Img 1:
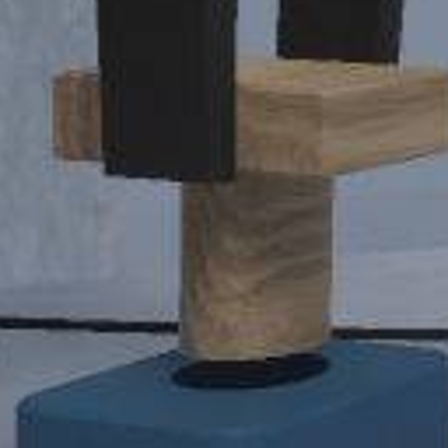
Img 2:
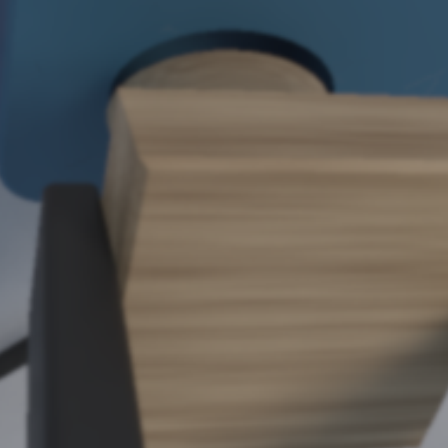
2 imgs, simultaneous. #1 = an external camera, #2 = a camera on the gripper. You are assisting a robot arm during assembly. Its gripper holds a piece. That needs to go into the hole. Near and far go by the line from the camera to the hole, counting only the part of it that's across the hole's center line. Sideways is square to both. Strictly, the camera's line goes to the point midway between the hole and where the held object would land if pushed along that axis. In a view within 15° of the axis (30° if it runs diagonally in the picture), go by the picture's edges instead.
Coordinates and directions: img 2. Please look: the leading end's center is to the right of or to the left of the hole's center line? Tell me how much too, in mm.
2 mm left

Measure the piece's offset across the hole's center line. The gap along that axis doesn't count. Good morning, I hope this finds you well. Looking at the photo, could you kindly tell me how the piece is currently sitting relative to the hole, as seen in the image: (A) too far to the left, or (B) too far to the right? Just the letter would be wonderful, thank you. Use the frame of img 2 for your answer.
A

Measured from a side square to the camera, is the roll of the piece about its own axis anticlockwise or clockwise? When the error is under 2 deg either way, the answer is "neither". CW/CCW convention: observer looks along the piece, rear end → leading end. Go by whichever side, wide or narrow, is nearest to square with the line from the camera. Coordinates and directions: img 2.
Clockwise
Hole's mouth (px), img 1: (252, 370)
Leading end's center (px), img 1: (255, 342)
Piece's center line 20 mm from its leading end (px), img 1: (257, 232)
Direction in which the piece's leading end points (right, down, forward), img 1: [-0.02, 1.00, 0.07]
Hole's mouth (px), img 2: (225, 95)
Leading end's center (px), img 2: (221, 113)
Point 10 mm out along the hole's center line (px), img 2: (240, 130)
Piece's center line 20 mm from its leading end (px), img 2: (253, 190)
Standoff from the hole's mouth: 5 mm
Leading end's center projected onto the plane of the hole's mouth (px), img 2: (214, 96)
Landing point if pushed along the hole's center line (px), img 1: (255, 368)

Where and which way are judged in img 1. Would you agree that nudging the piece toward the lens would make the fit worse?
No

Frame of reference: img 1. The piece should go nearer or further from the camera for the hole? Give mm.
Nearer, 2 mm.
